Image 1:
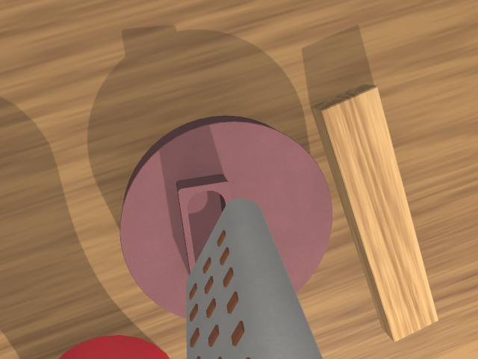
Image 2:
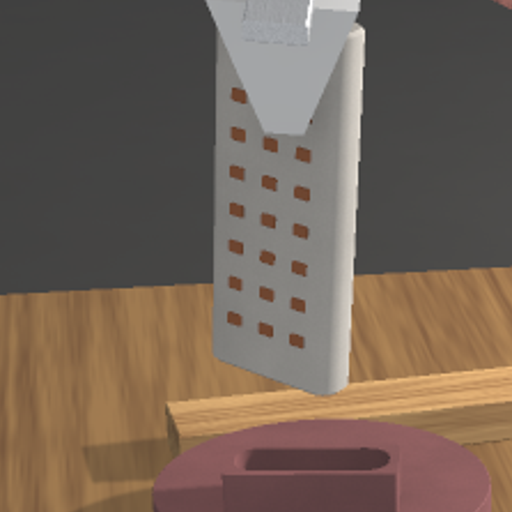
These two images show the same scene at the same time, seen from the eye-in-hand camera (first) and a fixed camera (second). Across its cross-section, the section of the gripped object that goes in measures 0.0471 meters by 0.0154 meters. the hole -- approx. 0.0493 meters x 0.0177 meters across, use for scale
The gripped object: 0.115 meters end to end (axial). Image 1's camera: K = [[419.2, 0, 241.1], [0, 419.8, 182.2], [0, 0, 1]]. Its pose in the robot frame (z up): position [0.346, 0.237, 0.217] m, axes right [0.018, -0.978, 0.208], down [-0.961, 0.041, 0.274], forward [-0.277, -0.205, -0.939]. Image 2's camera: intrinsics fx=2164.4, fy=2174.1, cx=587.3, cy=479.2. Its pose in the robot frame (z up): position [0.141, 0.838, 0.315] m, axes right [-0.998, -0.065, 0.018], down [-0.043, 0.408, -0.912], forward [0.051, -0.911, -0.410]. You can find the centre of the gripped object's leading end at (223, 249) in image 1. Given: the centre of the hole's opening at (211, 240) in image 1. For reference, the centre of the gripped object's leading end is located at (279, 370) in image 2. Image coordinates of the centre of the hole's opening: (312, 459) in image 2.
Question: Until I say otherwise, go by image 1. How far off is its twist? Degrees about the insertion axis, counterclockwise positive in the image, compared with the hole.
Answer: -32
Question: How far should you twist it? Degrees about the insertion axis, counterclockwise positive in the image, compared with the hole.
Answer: +32
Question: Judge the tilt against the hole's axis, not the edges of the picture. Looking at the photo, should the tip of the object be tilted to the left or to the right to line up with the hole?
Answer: To the left.
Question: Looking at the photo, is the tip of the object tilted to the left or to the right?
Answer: To the right.
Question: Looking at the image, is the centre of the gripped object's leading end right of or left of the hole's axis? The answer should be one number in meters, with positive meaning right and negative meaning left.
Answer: 0.0036
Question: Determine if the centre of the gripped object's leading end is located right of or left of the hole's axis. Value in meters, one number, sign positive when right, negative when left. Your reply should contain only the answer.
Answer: 0.0036
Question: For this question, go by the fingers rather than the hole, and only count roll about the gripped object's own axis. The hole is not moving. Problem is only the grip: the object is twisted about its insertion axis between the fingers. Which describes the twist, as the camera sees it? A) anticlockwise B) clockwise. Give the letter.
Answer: B
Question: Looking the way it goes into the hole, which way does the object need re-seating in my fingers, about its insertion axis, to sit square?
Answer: Counterclockwise
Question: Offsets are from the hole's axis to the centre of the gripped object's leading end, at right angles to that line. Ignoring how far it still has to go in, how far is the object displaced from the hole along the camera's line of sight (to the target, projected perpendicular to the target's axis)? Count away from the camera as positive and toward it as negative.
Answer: -8.7 mm
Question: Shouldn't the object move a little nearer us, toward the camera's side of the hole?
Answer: No
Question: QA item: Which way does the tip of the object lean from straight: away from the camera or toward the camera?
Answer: The tip leans 3° toward the camera.
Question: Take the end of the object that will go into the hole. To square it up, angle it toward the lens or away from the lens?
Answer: Away from the lens
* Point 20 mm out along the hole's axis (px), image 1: (217, 260)
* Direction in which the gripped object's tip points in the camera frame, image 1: [-0.13, -0.36, 0.93]
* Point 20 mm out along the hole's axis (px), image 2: (310, 400)
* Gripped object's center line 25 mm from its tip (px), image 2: (281, 297)
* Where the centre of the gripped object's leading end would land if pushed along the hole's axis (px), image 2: (283, 457)
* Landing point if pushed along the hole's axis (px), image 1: (212, 222)
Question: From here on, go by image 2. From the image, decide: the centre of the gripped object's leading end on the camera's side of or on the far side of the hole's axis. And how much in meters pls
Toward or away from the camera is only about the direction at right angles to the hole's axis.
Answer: 0.0025 m to the far side
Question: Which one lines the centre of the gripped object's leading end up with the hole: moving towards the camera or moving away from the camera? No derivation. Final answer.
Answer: Towards
